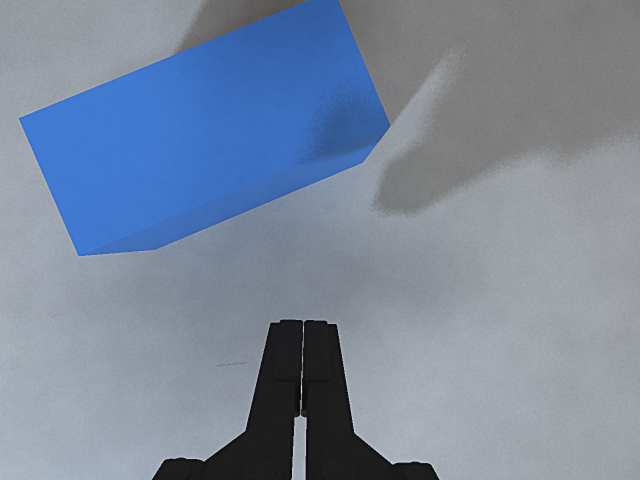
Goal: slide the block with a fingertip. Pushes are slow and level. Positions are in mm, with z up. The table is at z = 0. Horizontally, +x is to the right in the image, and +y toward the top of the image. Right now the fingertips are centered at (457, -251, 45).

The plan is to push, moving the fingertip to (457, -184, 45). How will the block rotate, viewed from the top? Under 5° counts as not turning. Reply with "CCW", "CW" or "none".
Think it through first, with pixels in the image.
The push goes from (303, 338) to (303, 100).
In the image, it goes mostly up.
The center of mass is at (227, 145). Projected to the push's height, it's at (215, 131).
The push's line passes right of the center of mass.
Pushing up, right of the center of mass, turns it counterclockwise.
Answer: CCW

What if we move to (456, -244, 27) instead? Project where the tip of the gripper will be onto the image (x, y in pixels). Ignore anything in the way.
(300, 304)

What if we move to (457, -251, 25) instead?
(303, 323)
